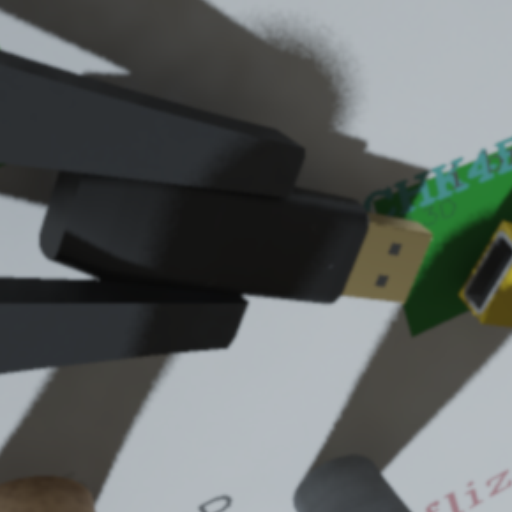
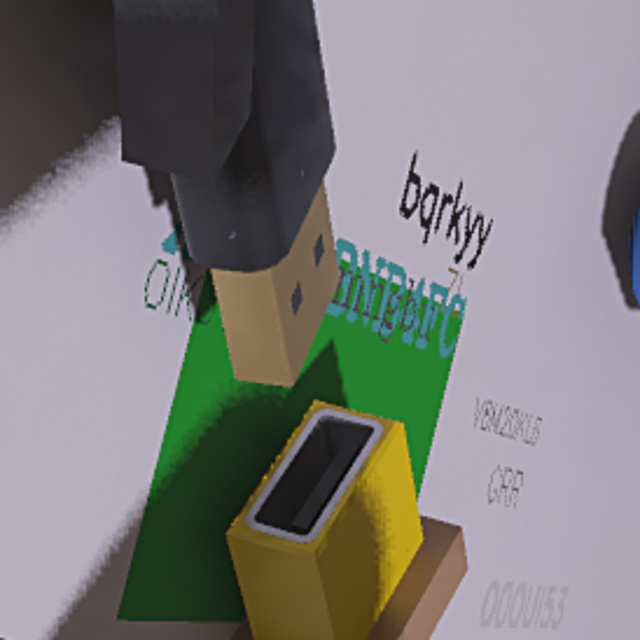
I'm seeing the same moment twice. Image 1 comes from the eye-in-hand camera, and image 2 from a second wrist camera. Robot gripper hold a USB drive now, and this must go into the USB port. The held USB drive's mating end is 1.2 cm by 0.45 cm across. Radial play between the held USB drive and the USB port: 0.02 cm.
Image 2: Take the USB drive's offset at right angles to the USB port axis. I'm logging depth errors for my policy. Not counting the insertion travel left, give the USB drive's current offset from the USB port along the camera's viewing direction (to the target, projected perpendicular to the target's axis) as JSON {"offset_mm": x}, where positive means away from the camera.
{"offset_mm": -0.7}

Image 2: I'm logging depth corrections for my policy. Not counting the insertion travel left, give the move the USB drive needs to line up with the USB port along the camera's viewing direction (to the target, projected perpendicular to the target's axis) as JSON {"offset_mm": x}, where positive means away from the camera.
{"offset_mm": 0.7}

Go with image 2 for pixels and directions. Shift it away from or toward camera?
Away

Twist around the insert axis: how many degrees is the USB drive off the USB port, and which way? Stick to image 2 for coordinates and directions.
10°, counterclockwise

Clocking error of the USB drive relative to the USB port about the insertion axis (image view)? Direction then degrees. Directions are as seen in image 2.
CCW 10 deg
